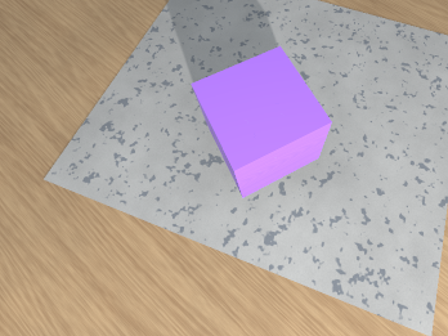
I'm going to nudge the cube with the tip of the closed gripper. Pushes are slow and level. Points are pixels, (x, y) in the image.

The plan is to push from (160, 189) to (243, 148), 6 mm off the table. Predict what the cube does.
It slides along with almost no turn.
